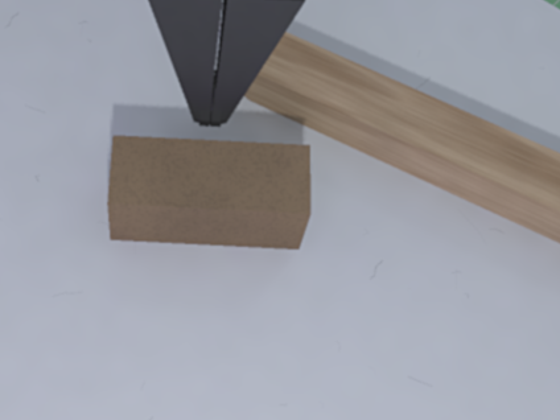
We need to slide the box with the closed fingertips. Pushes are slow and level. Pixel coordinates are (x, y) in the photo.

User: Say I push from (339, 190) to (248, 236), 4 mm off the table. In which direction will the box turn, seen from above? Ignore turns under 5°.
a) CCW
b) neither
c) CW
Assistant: c

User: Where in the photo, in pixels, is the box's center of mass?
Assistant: (207, 193)

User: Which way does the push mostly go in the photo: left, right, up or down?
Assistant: left
